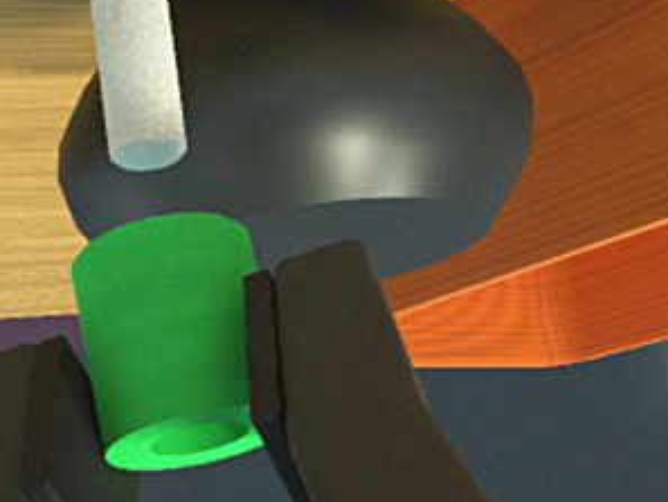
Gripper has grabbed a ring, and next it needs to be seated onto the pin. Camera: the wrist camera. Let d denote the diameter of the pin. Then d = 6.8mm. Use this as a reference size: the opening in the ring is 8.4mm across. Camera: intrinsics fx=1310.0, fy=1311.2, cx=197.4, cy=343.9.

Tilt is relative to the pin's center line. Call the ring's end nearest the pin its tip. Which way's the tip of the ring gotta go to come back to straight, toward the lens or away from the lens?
Toward
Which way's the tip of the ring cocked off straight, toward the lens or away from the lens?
Away
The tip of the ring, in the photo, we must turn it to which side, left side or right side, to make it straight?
right
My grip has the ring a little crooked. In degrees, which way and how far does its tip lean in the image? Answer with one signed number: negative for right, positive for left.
5°
